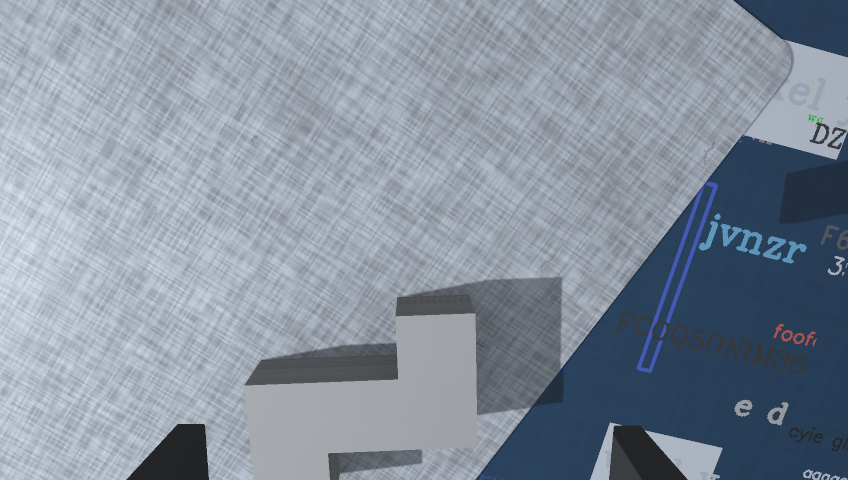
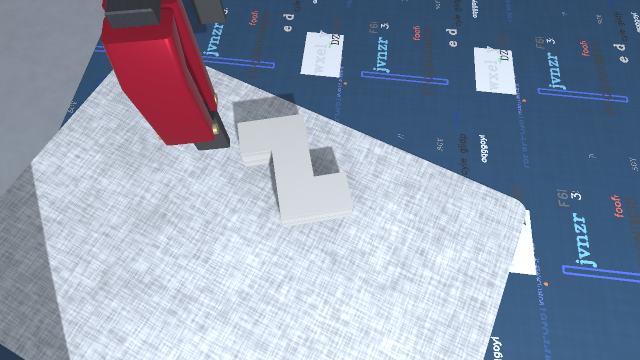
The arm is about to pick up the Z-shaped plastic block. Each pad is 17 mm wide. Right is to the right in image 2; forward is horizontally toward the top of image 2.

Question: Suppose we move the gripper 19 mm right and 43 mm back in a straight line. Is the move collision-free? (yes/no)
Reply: yes
